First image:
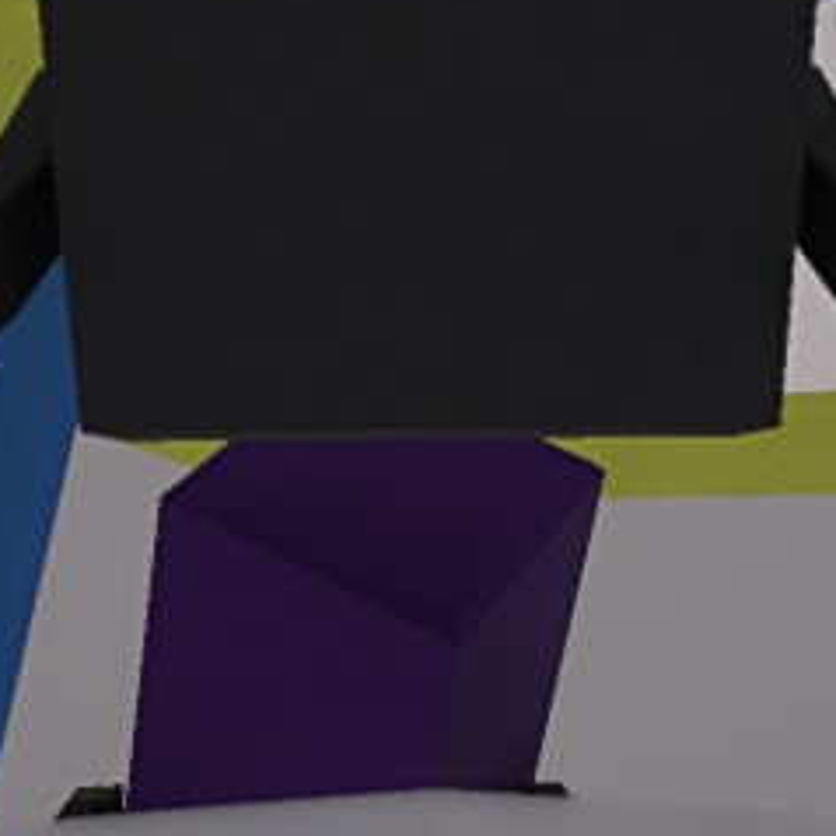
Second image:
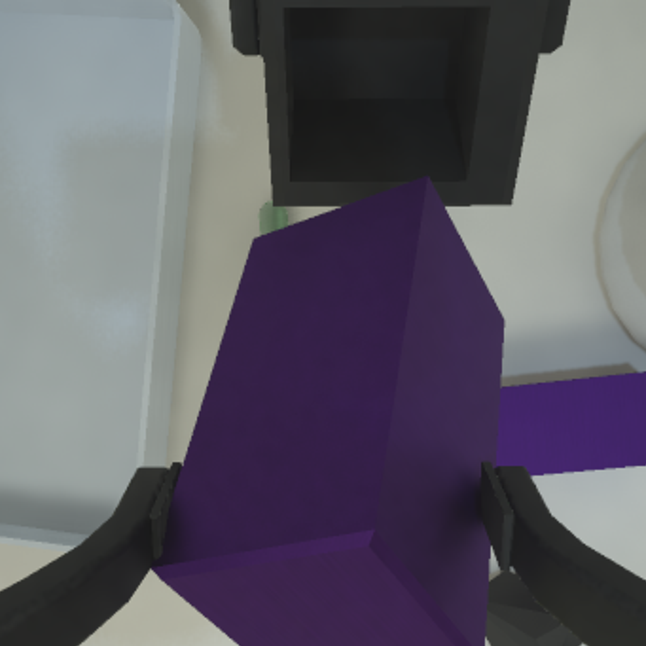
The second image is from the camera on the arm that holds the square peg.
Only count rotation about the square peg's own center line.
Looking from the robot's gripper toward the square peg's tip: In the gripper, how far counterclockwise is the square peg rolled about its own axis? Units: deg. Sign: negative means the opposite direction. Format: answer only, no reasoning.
29

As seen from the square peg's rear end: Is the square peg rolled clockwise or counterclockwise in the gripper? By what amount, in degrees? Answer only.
29° counterclockwise

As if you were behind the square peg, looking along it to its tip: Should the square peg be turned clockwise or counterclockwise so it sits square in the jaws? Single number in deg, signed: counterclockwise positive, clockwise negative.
-29

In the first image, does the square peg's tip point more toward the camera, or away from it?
toward

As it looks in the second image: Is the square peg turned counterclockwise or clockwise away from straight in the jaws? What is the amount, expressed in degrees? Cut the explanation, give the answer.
29° counterclockwise
